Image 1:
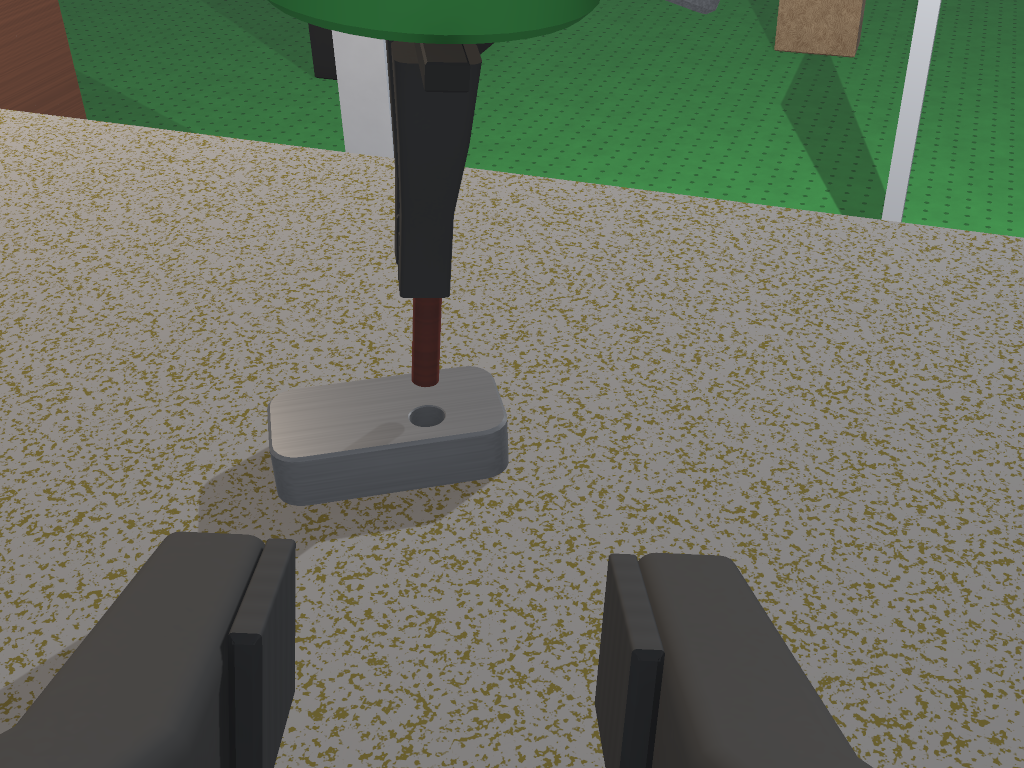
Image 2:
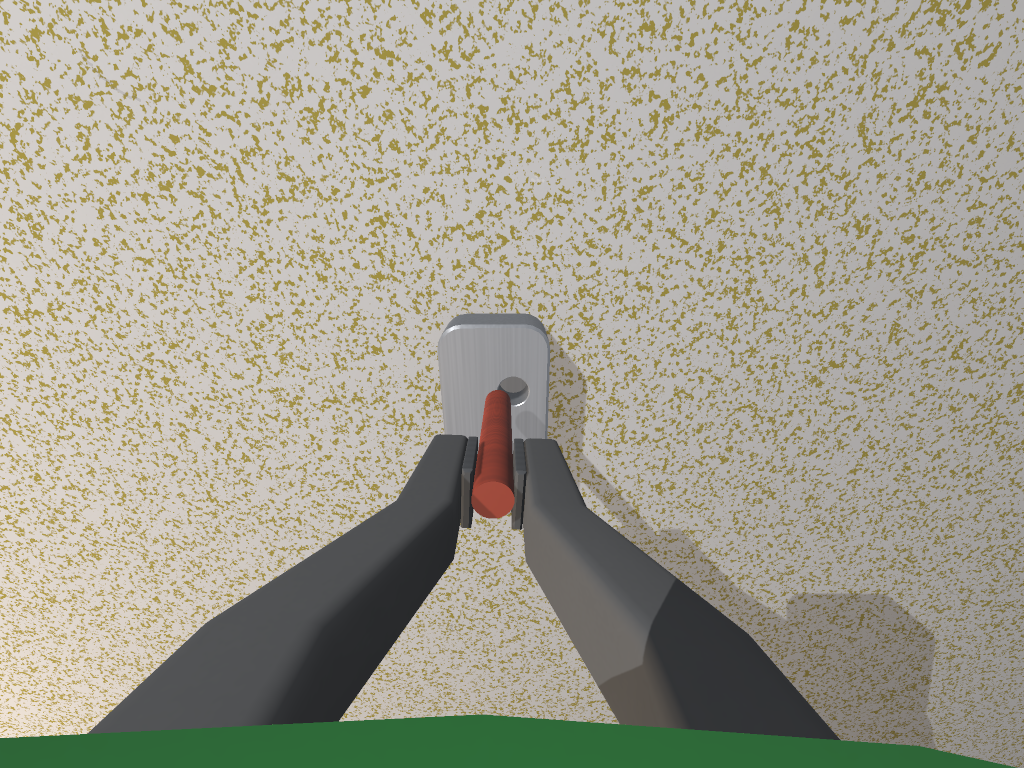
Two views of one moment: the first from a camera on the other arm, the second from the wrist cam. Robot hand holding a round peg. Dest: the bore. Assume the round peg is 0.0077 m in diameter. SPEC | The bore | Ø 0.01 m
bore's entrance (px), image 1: (427, 415)
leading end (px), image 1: (425, 379)
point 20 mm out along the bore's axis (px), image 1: (422, 355)
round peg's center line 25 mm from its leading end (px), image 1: (427, 301)
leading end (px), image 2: (498, 401)
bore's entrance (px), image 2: (513, 391)
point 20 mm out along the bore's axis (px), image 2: (513, 421)
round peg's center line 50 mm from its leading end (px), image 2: (493, 499)
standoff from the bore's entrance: 9.1 mm
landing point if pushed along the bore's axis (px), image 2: (498, 389)
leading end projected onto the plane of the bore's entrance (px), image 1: (427, 406)
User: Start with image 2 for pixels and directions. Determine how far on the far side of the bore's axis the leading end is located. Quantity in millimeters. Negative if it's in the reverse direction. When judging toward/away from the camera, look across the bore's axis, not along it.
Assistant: -0.6
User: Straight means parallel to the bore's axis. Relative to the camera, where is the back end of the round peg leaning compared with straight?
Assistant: Toward the camera
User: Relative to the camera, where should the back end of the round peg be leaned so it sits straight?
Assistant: Away from the camera
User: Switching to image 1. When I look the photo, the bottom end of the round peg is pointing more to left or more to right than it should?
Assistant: left
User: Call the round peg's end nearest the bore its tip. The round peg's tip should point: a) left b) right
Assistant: b
